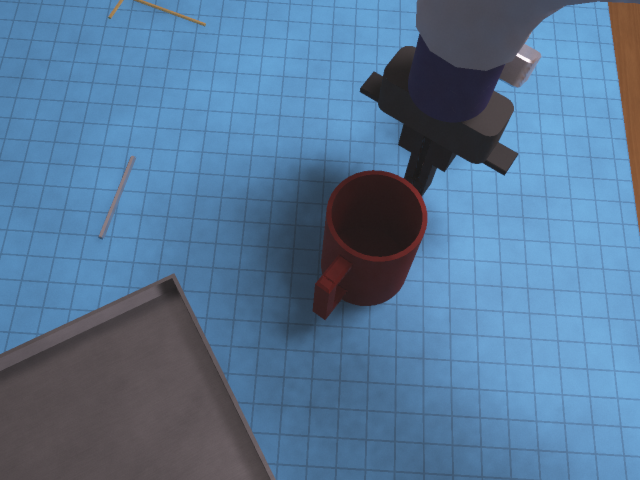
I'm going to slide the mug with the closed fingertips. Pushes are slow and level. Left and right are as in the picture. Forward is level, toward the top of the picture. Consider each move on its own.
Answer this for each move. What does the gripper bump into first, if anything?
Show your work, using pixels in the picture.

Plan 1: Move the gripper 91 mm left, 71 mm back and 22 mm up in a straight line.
Path of the gripper's tip: (416, 185) to (307, 252)
Height above the table: 12 mm to 34 mm
After 37 mm, a finger hits the mug at (402, 189).
Answer: The mug

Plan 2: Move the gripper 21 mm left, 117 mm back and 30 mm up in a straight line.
Path of the gripper's tip: (416, 185) to (402, 306)
Height above the table: 12 mm to 41 mm
After 39 mm, a finger hits the mug at (402, 187).
Answer: The mug
